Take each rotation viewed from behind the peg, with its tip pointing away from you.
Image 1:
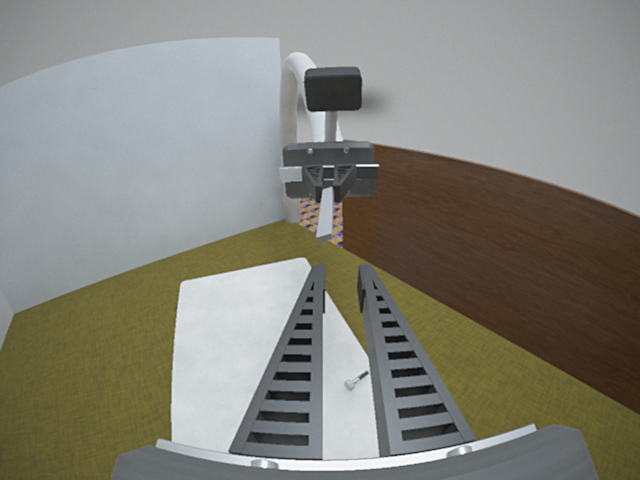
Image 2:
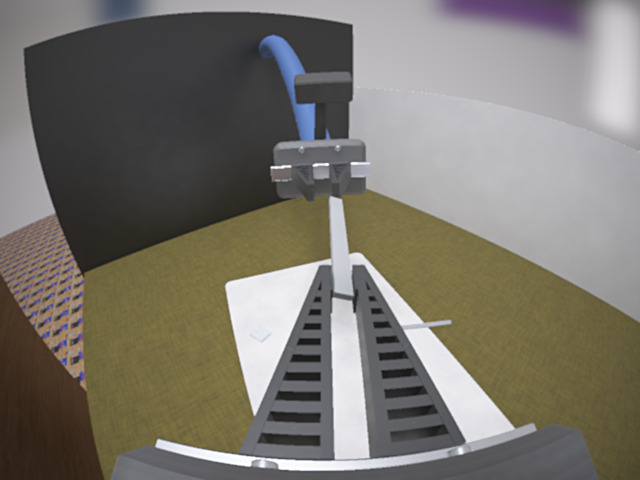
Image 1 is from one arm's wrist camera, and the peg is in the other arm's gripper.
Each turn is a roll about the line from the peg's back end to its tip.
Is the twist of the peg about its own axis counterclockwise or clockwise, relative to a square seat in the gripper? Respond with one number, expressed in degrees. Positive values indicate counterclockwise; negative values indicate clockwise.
-17
